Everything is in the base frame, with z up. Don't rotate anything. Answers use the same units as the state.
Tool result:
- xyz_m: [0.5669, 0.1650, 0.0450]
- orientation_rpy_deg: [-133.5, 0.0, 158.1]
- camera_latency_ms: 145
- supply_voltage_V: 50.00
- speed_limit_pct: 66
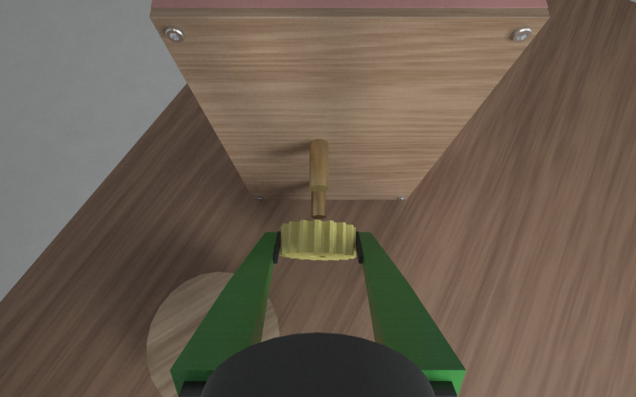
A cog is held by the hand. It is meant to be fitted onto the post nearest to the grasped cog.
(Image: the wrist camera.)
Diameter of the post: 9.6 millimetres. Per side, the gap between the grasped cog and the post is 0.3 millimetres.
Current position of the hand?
[0.5669, 0.1650, 0.0450]

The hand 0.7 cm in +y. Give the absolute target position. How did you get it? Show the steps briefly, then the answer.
Now at [0.5669, 0.1650, 0.0450]
Move by [0.0000, 0.0070, 0.0000]
x: 0.5669 + 0.0000 = 0.5669
y: 0.1650 + 0.0070 = 0.1720
z: 0.0450 + 0.0000 = 0.0450
Final answer: [0.5669, 0.1720, 0.0450]
